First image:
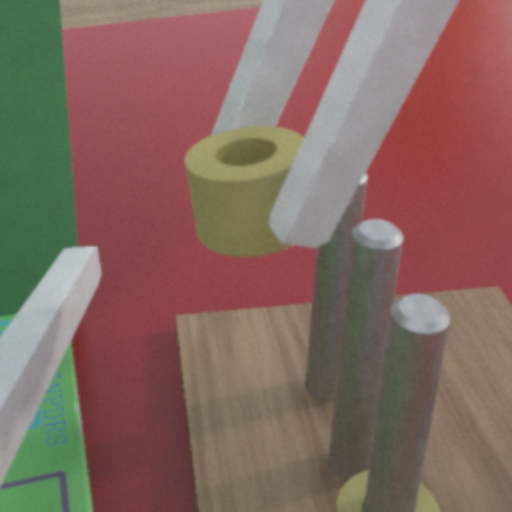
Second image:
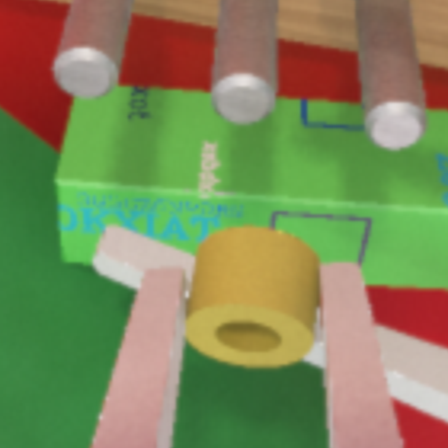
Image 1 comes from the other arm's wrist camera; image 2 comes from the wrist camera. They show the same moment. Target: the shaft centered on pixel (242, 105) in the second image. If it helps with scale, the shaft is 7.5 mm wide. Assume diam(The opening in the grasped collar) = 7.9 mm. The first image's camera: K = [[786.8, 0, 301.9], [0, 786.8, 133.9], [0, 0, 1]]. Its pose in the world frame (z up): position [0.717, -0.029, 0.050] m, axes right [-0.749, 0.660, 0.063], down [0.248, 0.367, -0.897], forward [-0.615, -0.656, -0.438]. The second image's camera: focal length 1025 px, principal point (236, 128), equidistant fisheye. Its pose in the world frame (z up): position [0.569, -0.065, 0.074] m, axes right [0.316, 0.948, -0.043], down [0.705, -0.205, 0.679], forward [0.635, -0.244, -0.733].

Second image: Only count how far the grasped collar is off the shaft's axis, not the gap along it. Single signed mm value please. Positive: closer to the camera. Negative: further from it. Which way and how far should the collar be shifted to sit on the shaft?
20.0

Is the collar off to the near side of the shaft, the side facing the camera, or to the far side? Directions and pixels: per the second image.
far

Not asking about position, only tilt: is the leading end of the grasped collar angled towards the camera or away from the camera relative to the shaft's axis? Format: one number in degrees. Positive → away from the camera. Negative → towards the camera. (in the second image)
-8

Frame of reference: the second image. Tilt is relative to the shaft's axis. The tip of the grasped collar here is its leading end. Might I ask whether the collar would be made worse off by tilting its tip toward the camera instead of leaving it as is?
Yes
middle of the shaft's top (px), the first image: (378, 229)
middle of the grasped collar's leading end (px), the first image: (256, 225)
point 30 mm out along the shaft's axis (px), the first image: (402, 34)
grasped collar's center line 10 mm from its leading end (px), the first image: (246, 157)
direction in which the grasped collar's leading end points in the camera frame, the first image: [0.10, 0.91, 0.41]
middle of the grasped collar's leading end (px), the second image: (258, 260)
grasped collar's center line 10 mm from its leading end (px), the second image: (249, 331)
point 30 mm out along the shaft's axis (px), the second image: (230, 319)
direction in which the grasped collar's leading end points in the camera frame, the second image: [0.13, -0.77, 0.63]
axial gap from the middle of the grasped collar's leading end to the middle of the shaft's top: 6.0 mm
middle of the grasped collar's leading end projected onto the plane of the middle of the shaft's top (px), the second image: (260, 224)
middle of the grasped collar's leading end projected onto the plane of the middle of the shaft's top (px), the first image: (254, 263)

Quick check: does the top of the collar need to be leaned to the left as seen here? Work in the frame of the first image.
No.
